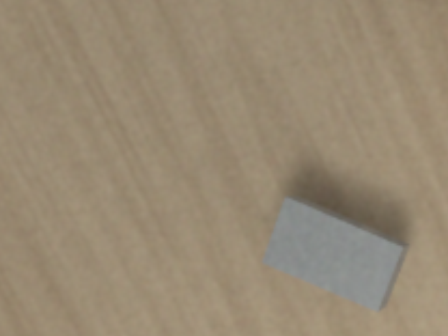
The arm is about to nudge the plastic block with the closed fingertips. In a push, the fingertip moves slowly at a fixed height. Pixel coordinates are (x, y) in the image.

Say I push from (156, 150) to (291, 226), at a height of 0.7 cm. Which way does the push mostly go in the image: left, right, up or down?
right

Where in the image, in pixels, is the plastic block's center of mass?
(337, 253)

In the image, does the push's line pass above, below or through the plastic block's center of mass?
Through it

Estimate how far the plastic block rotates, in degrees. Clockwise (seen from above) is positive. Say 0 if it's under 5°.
0
